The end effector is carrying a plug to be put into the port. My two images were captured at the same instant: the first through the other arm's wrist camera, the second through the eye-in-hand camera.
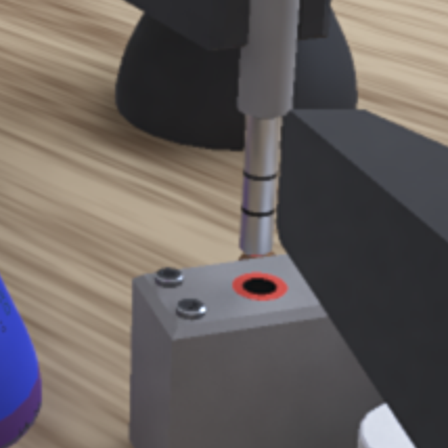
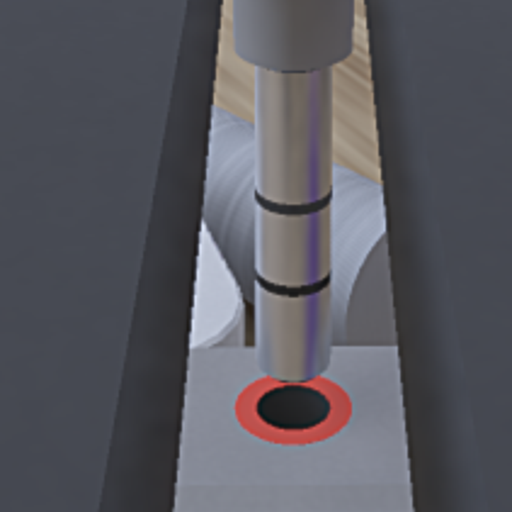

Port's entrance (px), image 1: (259, 286)
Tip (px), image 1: (255, 251)
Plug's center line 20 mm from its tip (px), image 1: (261, 156)
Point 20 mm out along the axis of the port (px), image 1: (265, 193)
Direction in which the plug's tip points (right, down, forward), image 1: [0.05, 0.89, 0.46]
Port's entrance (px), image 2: (293, 407)
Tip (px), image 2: (293, 368)
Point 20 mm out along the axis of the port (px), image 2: (293, 205)
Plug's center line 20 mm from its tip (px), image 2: (293, 158)
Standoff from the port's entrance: 6.1 mm
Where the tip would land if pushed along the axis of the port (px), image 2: (293, 429)
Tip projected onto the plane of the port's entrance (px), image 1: (253, 278)

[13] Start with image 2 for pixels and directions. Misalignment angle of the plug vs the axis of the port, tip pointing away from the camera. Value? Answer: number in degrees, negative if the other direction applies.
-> 0

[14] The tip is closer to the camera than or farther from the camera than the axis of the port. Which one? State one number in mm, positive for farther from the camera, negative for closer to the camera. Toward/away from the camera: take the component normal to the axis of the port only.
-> -3.1

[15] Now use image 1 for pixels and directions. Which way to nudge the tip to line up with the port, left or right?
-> Right

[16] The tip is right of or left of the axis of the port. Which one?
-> Left
